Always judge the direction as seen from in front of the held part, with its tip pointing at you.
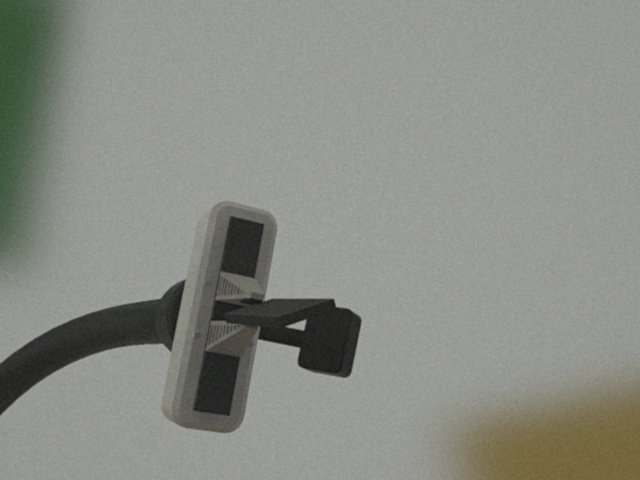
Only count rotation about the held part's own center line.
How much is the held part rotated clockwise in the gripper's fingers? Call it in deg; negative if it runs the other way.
-28
